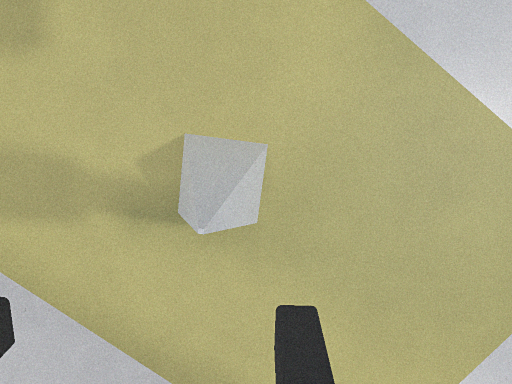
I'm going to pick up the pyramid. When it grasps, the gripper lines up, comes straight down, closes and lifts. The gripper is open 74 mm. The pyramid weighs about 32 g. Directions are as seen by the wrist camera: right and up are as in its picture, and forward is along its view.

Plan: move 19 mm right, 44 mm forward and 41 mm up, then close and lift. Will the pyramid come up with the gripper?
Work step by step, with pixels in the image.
Open fingertips: (127, 179) and (318, 184)
Their height above the table: 33 mm
Way in: clear.
The fingers overlap it by 38 mm from their tips.
Width at the pads: 20 mm
Once gripped, the pads press on it about 15° from head-on.
Weight: about 32 g
Center of mass: (217, 189), 5 mm horizontally from the middle of where it's gripped
The pads can hold that.
Answer: Yes

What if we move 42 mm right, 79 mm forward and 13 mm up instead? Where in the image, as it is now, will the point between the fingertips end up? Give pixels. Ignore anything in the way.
(278, 243)

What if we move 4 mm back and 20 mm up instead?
(140, 256)
